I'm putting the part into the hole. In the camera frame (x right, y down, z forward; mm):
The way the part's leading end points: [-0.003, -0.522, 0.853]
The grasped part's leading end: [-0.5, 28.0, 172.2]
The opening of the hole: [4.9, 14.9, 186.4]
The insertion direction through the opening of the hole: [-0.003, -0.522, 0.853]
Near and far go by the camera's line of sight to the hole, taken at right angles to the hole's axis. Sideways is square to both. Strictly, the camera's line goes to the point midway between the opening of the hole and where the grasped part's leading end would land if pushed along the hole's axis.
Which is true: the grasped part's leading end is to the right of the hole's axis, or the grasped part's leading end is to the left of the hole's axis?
left
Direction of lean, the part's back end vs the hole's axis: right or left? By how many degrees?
0°
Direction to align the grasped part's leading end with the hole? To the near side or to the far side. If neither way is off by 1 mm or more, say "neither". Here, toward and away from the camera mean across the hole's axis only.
near side
